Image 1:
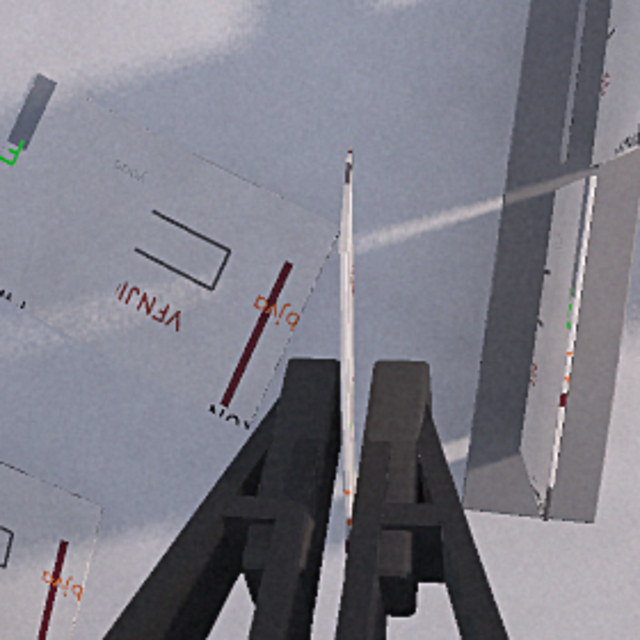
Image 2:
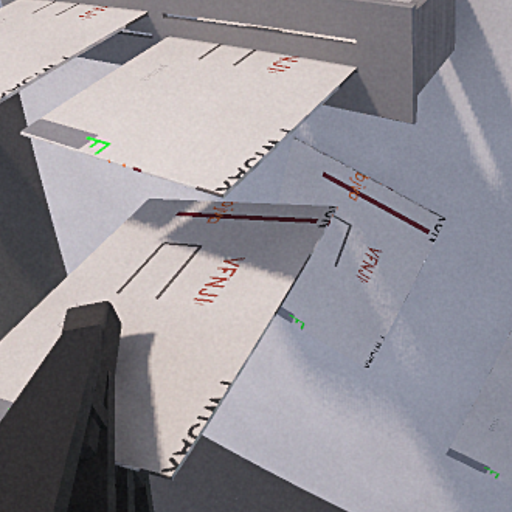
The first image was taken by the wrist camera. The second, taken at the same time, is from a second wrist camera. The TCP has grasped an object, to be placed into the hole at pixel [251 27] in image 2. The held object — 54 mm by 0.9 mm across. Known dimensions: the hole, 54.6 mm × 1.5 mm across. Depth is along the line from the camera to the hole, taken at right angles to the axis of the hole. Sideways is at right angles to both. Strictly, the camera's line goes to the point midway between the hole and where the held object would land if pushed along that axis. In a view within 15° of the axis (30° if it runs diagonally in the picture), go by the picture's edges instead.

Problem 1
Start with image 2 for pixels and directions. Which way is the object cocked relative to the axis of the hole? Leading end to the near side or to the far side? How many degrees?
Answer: Far side, 13°

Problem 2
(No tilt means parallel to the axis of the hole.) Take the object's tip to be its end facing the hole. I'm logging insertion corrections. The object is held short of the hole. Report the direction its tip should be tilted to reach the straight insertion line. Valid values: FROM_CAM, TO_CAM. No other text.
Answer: TO_CAM

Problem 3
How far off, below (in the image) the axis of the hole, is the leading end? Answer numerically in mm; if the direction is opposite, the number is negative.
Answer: +31.0

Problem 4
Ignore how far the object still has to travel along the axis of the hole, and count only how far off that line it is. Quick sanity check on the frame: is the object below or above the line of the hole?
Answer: Below

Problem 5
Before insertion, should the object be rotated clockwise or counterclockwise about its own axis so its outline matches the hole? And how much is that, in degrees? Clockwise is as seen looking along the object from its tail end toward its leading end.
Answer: Clockwise, 8°

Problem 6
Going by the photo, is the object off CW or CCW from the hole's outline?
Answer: It's off 8° CCW.

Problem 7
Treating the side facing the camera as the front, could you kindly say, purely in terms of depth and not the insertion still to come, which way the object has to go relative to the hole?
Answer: Toward the front

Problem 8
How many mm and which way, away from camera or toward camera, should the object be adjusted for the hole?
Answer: 31.9 mm toward the camera.

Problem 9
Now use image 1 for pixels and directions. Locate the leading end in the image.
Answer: (350, 287)

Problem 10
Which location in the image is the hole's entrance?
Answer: (573, 326)

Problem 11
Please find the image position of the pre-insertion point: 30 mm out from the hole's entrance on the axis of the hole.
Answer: (593, 341)

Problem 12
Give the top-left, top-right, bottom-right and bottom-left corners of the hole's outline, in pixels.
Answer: (587, 195), (594, 196), (559, 453), (551, 452)

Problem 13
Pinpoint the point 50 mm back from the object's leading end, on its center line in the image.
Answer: (348, 378)

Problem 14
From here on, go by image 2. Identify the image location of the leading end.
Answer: (238, 203)

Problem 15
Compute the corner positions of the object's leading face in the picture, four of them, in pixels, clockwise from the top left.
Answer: (153, 198), (332, 205), (333, 208), (154, 201)

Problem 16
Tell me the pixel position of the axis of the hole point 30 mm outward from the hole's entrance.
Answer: (172, 81)

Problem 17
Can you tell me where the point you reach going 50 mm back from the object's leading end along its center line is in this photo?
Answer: (140, 320)

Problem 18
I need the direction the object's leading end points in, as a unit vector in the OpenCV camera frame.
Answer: [0.43, -0.43, 0.79]

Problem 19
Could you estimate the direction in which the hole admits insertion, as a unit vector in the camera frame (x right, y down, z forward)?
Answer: [0.58, -0.50, 0.64]

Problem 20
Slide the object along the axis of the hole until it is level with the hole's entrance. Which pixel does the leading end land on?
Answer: (262, 179)

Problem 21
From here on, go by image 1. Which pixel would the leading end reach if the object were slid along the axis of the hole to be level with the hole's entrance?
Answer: (356, 284)

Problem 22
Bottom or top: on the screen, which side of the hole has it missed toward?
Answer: top

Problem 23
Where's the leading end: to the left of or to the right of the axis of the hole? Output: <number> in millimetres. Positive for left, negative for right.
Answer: +43.7

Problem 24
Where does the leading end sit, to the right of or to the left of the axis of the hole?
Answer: Left
